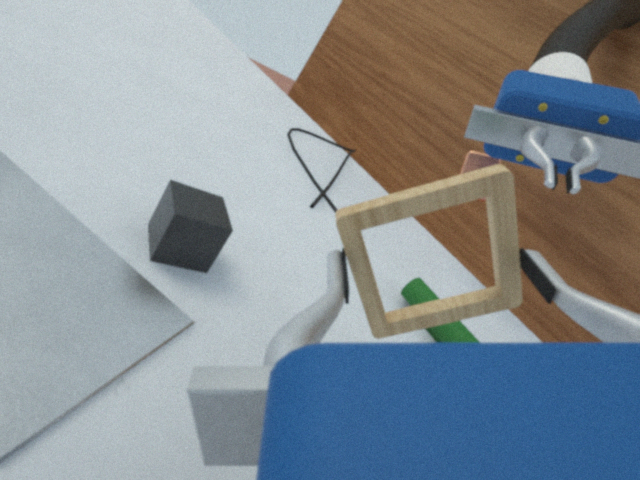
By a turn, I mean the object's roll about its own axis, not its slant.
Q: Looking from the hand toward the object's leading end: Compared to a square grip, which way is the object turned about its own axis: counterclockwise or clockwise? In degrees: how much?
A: 17 degrees counterclockwise
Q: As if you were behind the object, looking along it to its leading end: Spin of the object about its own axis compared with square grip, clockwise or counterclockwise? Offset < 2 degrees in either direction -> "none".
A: counterclockwise
